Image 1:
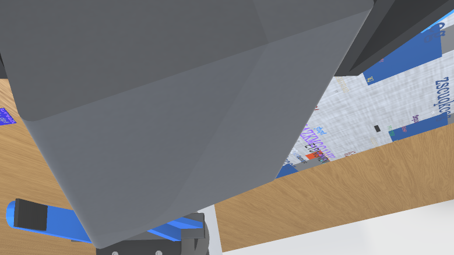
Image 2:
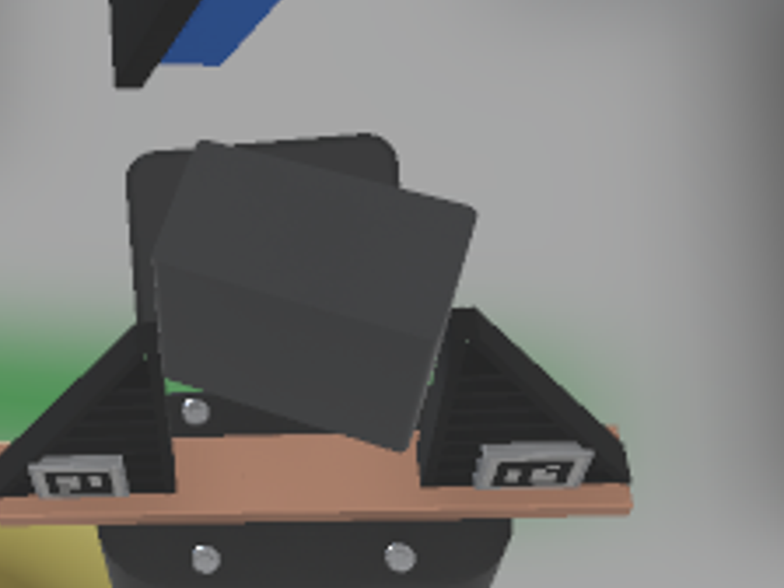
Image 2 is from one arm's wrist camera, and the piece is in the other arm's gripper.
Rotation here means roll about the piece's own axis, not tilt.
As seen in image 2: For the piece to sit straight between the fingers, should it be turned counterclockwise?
yes
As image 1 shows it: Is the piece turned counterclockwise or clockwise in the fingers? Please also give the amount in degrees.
counterclockwise, 21.7 deg
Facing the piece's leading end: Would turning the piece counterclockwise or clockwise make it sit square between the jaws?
counterclockwise
